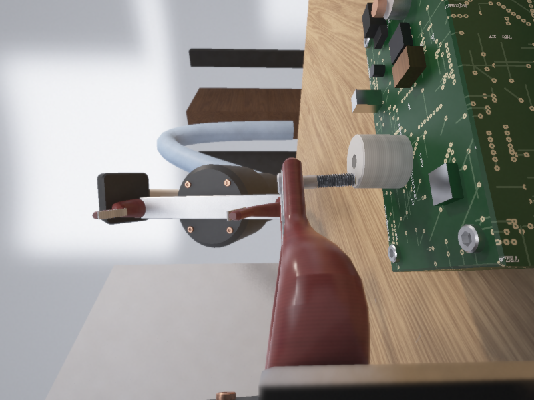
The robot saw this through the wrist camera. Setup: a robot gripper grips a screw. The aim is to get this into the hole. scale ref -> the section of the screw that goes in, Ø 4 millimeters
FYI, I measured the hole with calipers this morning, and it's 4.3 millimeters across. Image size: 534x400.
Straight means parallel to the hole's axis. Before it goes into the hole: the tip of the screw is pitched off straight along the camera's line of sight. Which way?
Toward the lens
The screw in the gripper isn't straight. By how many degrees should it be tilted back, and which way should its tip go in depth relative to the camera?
6°, tip away from the camera
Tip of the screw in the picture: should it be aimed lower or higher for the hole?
lower
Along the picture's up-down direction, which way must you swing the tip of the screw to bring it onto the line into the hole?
Downward
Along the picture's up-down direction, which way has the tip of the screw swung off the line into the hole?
Upward
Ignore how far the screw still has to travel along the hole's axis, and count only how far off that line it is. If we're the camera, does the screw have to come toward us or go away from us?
away from us
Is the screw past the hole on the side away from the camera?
No
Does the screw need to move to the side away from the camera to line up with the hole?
Yes
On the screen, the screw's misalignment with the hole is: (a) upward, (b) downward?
(b) downward
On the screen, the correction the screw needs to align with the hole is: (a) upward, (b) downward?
(a) upward
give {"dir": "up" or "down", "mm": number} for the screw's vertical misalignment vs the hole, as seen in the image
{"dir": "down", "mm": 5.2}
